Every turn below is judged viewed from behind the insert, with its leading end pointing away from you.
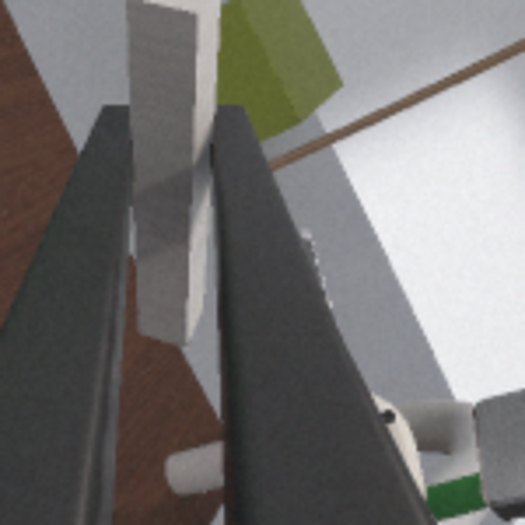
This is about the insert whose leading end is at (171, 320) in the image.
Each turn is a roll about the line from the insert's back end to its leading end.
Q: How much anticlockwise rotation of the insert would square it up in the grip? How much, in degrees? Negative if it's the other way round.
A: 20
